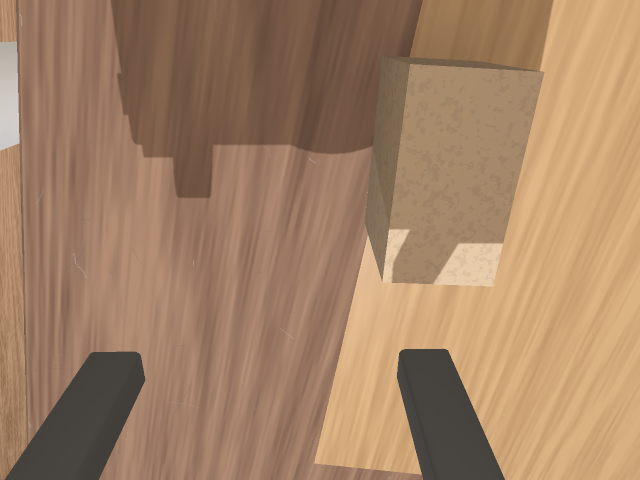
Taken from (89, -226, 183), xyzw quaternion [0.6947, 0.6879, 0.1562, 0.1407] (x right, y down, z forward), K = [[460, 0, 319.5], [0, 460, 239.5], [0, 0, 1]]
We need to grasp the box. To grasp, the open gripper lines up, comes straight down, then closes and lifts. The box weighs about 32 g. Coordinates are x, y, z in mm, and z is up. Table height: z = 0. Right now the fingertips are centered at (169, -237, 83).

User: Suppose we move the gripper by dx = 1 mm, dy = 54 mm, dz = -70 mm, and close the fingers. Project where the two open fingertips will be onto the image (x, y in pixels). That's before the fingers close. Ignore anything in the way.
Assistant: (334, 249) and (497, 249)

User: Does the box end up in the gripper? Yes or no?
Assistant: No
